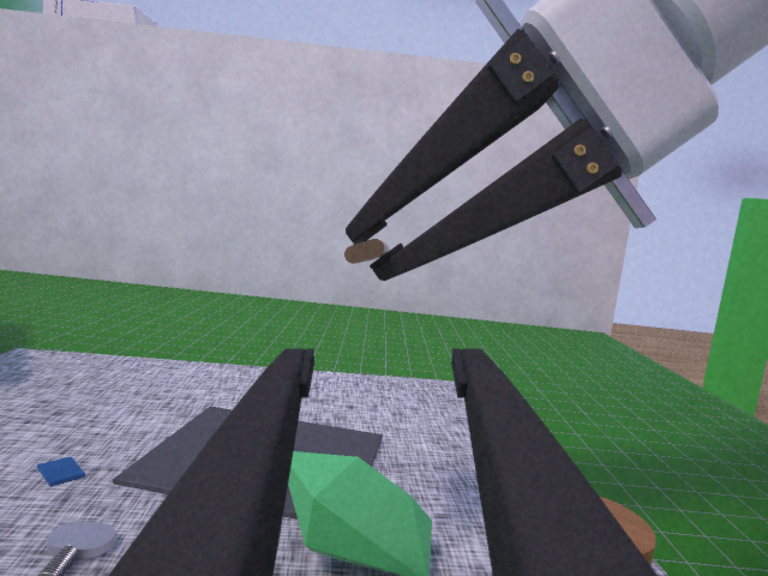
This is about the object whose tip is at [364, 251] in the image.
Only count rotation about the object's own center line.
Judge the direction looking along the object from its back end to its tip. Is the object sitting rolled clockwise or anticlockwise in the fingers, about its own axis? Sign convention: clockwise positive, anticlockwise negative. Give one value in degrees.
-18.8

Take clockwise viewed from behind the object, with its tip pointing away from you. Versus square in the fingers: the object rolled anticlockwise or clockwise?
anticlockwise

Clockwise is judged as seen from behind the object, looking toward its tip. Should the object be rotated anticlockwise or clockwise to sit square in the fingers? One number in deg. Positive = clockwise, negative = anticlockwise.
18.8
